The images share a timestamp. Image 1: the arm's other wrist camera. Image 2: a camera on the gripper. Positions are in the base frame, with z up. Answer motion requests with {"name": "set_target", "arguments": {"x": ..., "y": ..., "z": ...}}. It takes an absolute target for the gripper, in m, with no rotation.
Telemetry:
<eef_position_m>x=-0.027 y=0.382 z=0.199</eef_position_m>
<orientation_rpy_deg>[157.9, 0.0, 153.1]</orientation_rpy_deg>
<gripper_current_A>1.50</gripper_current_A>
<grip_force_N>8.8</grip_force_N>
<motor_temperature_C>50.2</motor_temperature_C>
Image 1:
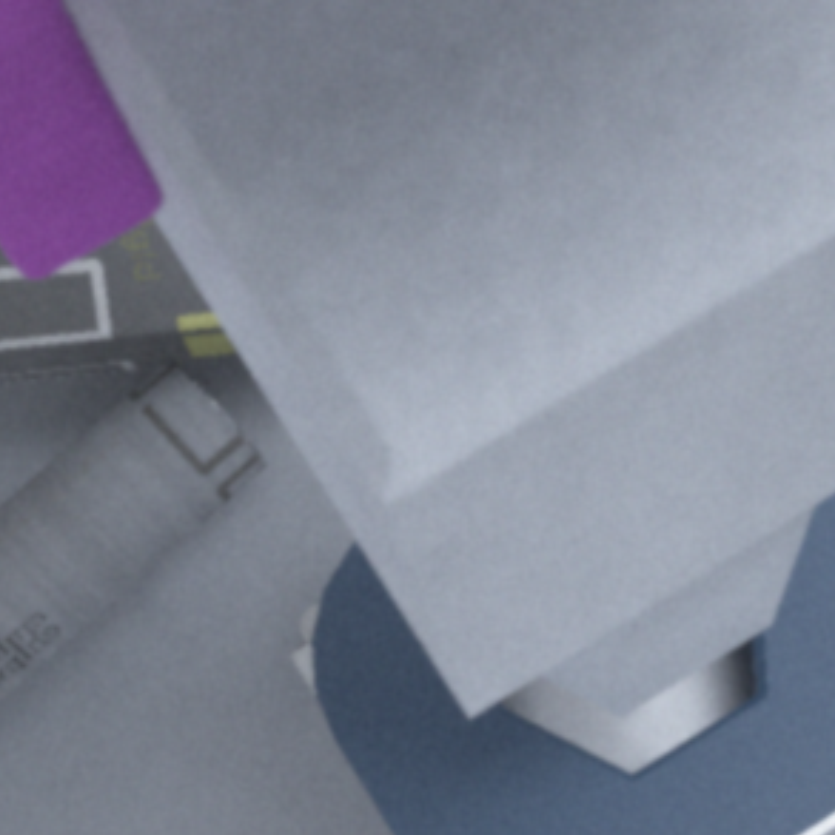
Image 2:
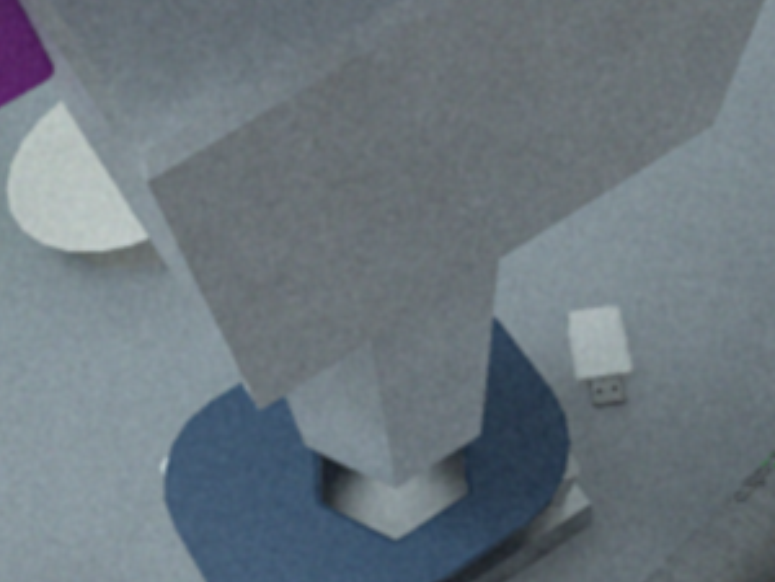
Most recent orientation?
[157.9, 0.0, 153.1]
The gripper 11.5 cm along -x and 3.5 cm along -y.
{"name": "set_target", "arguments": {"x": -0.142, "y": 0.347, "z": 0.199}}
